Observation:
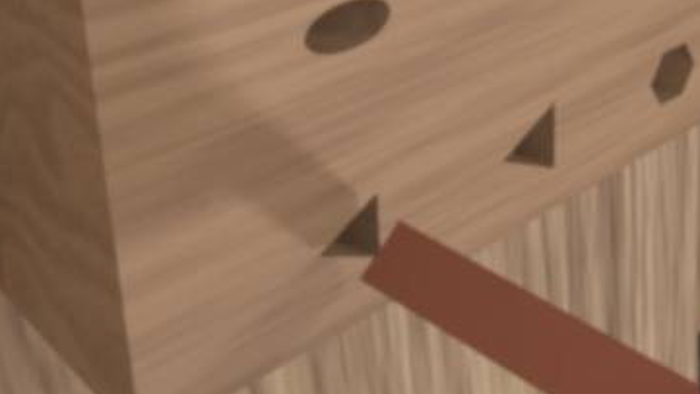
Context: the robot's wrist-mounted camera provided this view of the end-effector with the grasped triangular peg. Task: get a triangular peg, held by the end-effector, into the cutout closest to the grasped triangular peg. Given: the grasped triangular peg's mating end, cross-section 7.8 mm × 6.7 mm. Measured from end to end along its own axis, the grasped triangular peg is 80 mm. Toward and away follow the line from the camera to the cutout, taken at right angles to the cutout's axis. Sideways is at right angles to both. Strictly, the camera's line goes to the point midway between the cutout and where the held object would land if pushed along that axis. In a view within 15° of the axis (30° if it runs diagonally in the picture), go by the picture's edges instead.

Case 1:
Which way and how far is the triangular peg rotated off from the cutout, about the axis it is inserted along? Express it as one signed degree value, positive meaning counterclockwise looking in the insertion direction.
+9°

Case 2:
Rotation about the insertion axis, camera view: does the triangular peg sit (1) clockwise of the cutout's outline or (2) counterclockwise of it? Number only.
2

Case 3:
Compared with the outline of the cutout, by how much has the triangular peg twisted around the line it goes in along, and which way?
Anticlockwise, 9°.

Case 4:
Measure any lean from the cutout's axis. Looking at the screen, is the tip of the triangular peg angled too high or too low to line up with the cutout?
Too low
